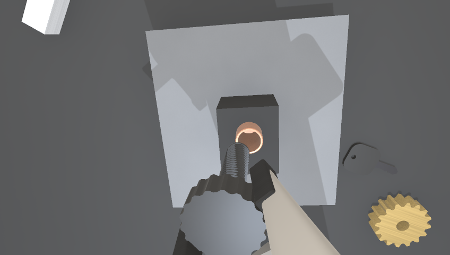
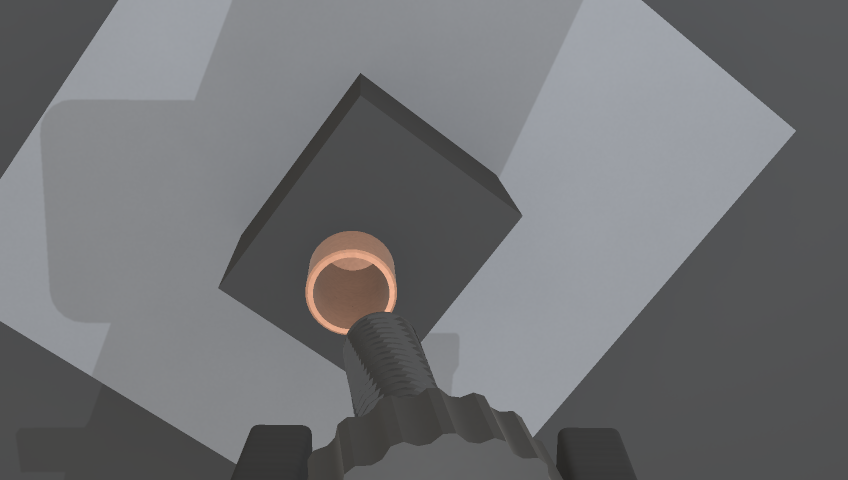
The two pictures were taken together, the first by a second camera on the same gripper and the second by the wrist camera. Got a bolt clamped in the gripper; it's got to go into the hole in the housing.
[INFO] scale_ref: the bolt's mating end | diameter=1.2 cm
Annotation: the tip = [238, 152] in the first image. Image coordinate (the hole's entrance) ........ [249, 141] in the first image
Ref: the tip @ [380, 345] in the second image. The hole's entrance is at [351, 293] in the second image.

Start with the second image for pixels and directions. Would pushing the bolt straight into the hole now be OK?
No. Swing the bolt's back end 5° left, pivoting on its tip. Shift the bolt 4.6 mm left and 3.3 mm to the near side. Then push it straight in.
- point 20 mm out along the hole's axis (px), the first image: [249, 156]
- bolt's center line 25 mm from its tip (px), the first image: [232, 179]
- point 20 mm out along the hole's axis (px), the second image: [350, 341]
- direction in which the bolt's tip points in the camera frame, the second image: [-0.16, -0.28, 0.95]
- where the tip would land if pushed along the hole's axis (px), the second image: [378, 311]
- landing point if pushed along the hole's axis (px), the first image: [239, 141]
